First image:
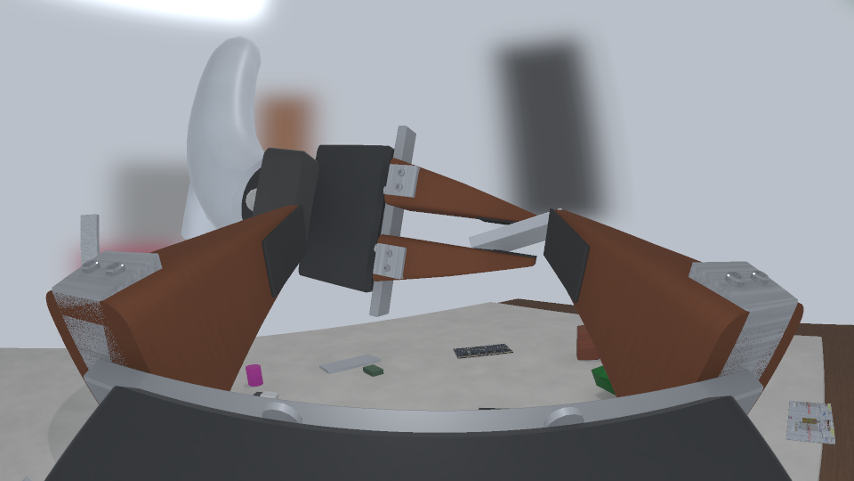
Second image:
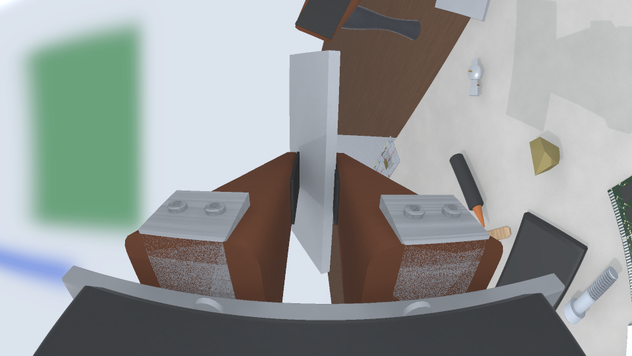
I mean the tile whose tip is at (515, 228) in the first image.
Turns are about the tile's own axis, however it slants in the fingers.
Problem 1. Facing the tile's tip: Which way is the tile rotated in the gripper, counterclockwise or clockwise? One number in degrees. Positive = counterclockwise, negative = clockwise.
24.9
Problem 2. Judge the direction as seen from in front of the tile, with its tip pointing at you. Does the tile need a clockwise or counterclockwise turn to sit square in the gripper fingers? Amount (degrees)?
24.9° clockwise
